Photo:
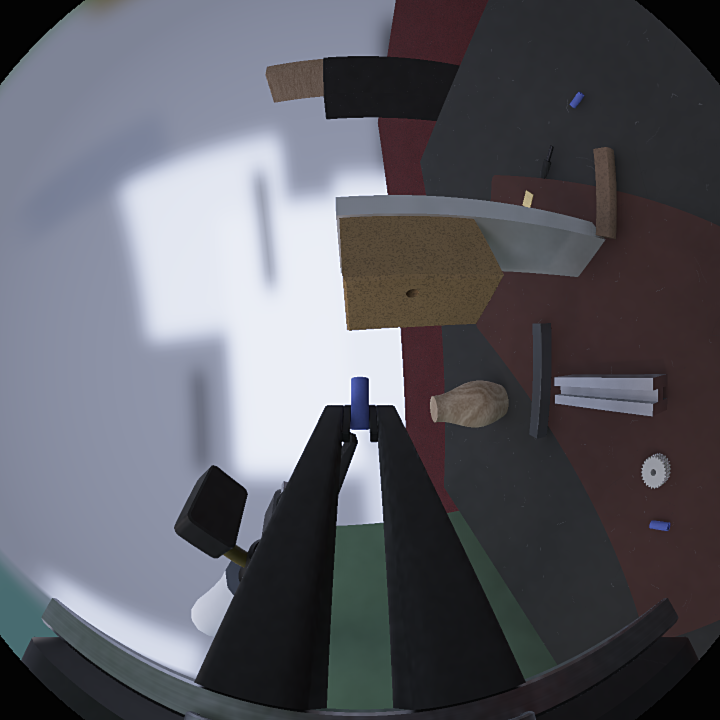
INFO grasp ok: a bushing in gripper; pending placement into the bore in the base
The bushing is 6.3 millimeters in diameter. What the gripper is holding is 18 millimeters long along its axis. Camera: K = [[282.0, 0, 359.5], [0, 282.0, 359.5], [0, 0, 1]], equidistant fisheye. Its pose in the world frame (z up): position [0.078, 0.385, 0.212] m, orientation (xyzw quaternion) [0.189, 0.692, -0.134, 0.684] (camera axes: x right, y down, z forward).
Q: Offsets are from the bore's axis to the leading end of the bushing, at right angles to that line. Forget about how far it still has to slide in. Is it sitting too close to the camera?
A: Yes

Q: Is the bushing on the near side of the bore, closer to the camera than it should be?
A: Yes

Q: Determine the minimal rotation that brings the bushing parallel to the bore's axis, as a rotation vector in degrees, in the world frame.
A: [-4, 0, 8]

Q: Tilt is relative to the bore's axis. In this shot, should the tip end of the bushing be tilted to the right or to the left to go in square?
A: It should be tilted to the left.

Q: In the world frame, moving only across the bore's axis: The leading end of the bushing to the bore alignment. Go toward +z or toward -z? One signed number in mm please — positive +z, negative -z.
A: -30.6

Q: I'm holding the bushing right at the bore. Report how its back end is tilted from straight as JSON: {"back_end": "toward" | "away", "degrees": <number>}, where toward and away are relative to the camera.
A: {"back_end": "away", "degrees": 8}

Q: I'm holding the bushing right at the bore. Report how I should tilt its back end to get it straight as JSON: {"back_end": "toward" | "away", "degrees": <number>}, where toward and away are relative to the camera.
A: {"back_end": "toward", "degrees": 8}

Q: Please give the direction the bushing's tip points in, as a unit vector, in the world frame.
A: [-0.15, -0.99, -0.08]
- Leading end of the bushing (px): (359, 378)
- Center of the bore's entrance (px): (412, 293)
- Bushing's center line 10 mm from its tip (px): (359, 407)
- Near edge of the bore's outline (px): (412, 289)
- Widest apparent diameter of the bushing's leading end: 18 px
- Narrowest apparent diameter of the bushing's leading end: 4 px
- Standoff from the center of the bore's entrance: 51.4 mm
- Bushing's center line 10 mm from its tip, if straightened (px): (362, 406)
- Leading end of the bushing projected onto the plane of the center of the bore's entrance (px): (351, 272)
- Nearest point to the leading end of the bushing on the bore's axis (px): (432, 388)
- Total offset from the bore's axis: 35.2 mm
